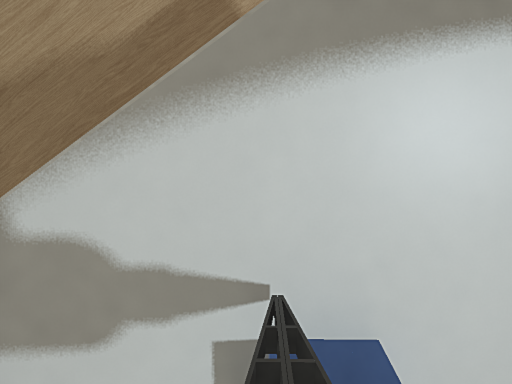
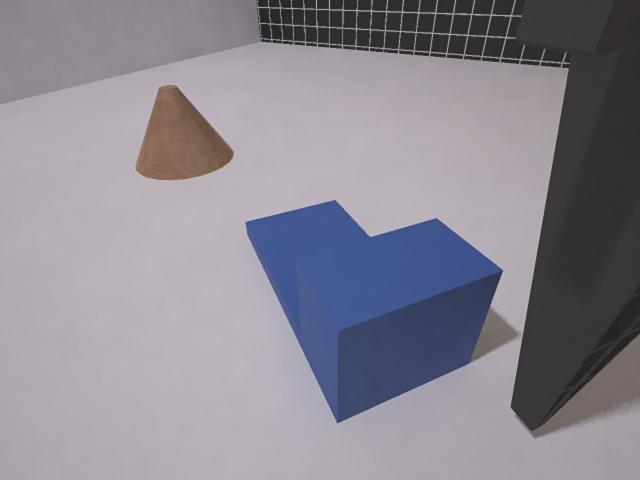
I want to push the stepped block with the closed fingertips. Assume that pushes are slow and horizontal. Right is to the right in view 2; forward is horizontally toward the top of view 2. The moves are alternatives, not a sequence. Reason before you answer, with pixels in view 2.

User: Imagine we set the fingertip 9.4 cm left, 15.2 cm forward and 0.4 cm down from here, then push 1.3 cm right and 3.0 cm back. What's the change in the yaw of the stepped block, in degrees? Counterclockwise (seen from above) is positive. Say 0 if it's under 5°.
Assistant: Center of mass: [360, 291]
Path: [280, 197] to [297, 222]
The line of the push goes through the center of mass.
That leaves almost no lever to turn it.
Answer: 0

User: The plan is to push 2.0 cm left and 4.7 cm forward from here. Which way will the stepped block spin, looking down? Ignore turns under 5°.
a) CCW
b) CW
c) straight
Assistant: Center of mass: [360, 291]
Path: [526, 415] to [430, 309]
Looking along the push, its line passes 2.6 cm right of the center of mass.
Pushing on the right turns it counterclockwise.
Answer: a

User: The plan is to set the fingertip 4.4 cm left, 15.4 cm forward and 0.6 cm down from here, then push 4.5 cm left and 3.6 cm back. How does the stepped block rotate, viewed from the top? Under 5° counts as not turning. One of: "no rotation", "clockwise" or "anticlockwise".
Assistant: Center of mass: [360, 291]
Path: [356, 197] to [285, 228]
Looking along the push, its line passes 7.7 cm right of the center of mass.
Pushing on the right turns it counterclockwise.
Answer: anticlockwise

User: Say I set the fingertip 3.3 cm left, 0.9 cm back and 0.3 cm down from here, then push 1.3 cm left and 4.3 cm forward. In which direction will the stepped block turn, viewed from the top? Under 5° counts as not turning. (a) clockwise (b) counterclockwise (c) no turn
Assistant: Center of mass: [360, 291]
Path: [430, 450] to [374, 339]
The line of the push goes through the center of mass.
That leaves almost no lever to turn it.
Answer: c

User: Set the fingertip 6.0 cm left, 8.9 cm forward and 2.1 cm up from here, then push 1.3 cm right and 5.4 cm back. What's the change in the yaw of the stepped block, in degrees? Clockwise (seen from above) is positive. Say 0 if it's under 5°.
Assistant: Center of mass: [360, 291]
Path: [335, 216] to [376, 295]
The line of the push goes through the center of mass.
That leaves almost no lever to turn it.
Answer: 0
